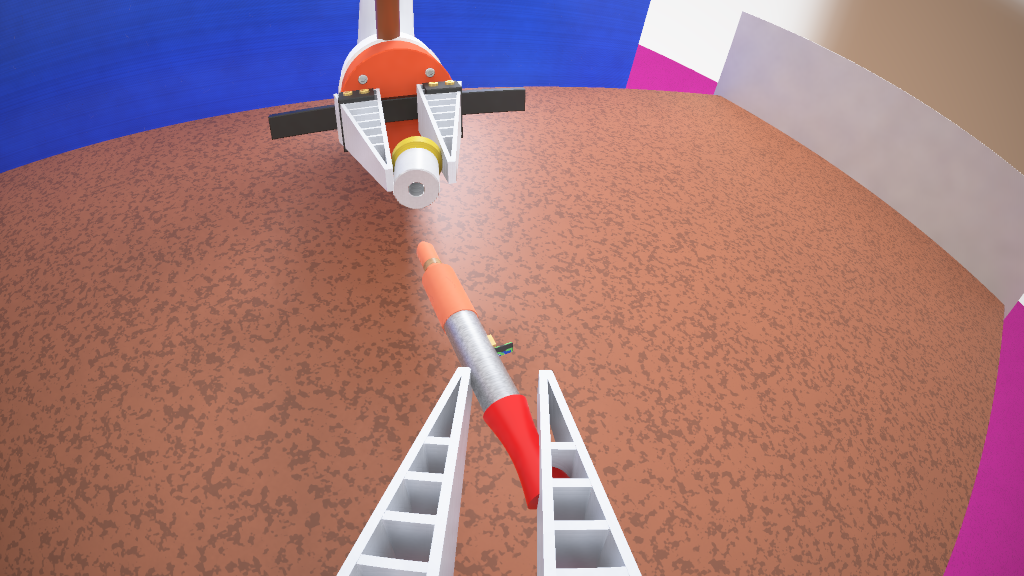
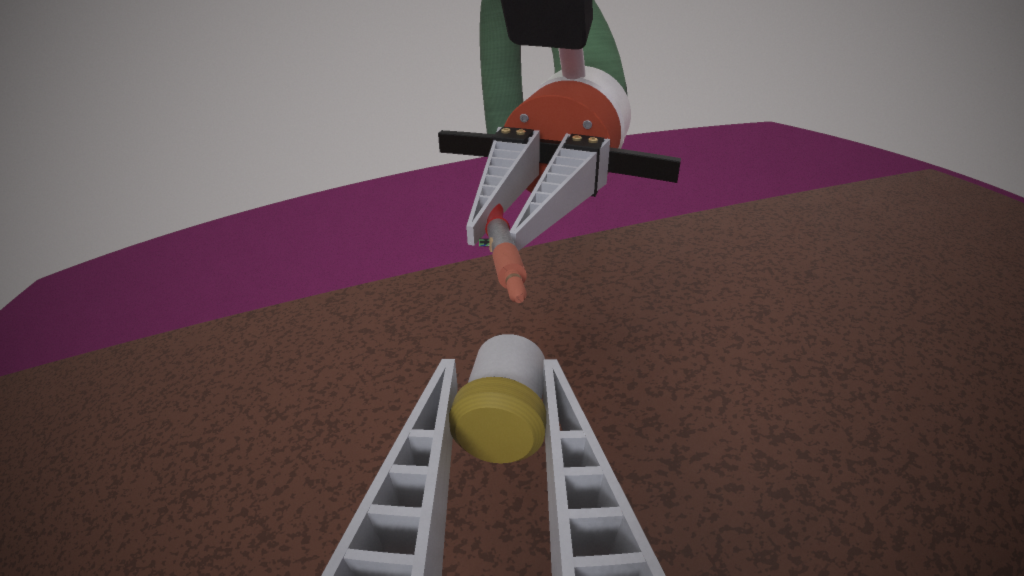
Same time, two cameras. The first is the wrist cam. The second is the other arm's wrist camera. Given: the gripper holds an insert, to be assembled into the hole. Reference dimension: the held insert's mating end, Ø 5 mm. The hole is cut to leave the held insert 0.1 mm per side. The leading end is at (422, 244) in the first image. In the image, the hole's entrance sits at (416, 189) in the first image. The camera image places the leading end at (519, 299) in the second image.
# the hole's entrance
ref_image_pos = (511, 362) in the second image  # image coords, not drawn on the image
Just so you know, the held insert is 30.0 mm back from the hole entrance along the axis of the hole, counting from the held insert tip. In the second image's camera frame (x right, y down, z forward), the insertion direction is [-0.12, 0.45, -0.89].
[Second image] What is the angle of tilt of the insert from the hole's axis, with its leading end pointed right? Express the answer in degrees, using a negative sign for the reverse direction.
15
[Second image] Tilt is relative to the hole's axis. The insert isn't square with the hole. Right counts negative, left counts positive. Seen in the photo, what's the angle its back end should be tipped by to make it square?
-15°
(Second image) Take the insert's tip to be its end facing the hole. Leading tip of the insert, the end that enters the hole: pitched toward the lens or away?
Toward the lens
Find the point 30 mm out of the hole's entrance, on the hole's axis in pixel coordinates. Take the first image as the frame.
(416, 245)
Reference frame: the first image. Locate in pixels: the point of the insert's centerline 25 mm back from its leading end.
(451, 304)
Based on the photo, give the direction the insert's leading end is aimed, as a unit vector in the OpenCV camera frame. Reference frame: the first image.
[-0.42, -0.63, 0.66]
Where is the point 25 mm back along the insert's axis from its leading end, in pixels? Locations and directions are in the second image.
(508, 262)
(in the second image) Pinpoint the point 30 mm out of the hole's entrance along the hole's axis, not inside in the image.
(525, 299)
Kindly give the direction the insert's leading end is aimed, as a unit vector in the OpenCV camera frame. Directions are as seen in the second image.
[0.14, 0.44, -0.88]
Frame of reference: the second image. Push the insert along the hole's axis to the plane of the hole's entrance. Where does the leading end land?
(503, 362)
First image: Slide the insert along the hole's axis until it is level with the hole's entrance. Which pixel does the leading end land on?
(421, 189)
